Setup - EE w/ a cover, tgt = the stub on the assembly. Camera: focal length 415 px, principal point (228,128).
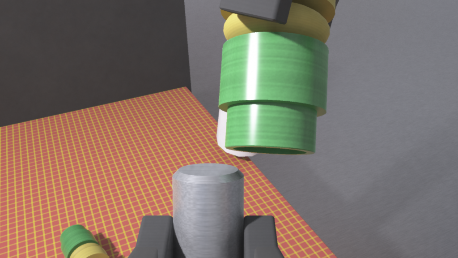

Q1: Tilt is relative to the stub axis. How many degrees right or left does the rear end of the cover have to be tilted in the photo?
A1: 3° left.
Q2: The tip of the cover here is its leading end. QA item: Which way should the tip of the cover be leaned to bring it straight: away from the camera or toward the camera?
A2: The tip should be leaned 14° away from the camera.
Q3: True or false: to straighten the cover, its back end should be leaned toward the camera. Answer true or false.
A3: true
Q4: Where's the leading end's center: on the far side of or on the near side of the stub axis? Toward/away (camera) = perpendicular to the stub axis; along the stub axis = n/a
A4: Far side
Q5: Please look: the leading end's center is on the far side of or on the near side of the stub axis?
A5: Far side
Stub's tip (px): (208,169)
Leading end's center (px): (269,150)
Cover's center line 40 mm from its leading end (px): (275,39)
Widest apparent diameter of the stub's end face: 59 px
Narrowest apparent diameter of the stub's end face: 13 px
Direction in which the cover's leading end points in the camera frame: [-0.07, 0.99, -0.13]
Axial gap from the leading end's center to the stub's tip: 5 mm
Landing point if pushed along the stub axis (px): (269,165)
